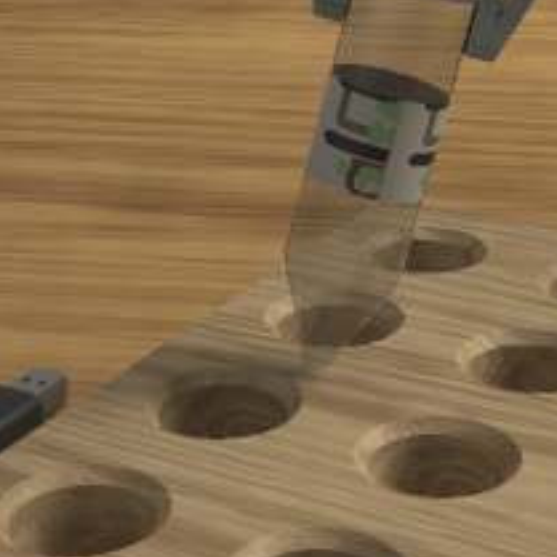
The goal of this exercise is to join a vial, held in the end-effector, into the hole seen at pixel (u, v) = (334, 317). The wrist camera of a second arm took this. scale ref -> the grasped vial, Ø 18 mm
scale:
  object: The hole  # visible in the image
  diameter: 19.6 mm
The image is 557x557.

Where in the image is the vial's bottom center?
[315, 361]

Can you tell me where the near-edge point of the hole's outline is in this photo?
[334, 342]

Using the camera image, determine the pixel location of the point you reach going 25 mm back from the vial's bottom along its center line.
[356, 211]

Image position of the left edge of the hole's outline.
[275, 317]

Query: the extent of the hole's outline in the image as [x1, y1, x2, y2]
[275, 294, 392, 341]

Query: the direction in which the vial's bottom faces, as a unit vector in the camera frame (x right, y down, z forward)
[-0.24, 0.92, 0.30]

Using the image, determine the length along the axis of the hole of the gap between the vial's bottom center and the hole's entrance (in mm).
1.8

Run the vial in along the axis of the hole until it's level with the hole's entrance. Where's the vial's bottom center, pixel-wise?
[316, 372]

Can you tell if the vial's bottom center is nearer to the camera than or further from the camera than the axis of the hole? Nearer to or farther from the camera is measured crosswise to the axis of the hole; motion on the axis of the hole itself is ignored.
nearer

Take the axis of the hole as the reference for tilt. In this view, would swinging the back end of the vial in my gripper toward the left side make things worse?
No

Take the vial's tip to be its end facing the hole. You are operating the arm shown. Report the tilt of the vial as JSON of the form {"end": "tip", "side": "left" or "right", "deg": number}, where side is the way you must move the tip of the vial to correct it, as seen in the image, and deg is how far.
{"end": "tip", "side": "right", "deg": 14}

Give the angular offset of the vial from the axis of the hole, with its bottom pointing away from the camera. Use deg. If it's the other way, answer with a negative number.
-2
